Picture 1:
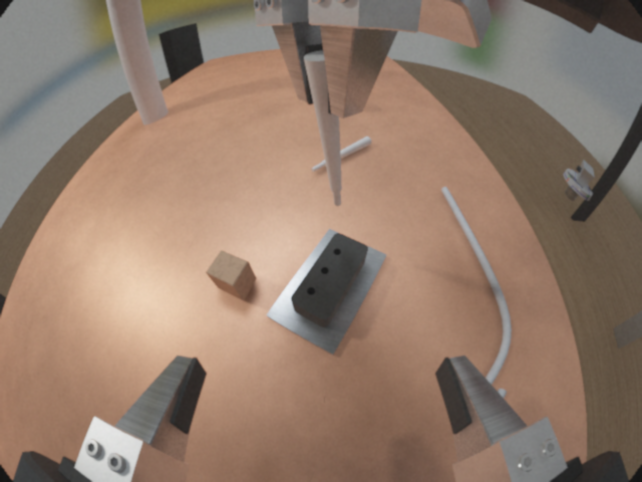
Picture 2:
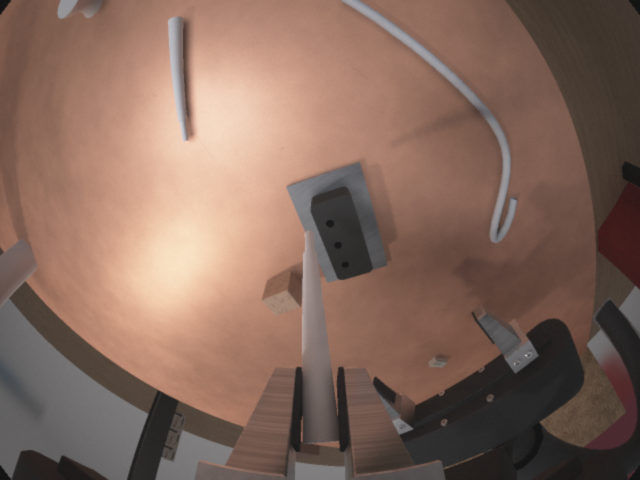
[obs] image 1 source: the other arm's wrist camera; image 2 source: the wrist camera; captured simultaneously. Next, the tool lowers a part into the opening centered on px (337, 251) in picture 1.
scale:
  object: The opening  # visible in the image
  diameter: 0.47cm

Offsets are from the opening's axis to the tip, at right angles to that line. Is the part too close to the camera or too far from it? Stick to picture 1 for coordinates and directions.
Too far
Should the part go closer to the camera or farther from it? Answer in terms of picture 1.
Closer
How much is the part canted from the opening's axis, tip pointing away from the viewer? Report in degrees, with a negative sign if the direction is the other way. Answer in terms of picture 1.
+11
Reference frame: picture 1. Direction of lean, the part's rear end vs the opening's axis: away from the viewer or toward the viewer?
toward
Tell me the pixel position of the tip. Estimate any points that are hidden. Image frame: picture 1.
[337, 203]
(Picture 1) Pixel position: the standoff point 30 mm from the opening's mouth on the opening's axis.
[340, 219]
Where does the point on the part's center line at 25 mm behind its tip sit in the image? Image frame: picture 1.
[334, 173]
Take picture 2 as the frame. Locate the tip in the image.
[309, 233]
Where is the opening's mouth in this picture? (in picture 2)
[330, 223]
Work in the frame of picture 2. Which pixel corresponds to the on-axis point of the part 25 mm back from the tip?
[311, 276]
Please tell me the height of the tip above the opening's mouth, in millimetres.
28
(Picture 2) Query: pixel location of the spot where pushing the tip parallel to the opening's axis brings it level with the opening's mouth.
[311, 210]
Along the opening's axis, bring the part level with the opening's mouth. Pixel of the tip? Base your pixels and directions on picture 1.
[335, 234]
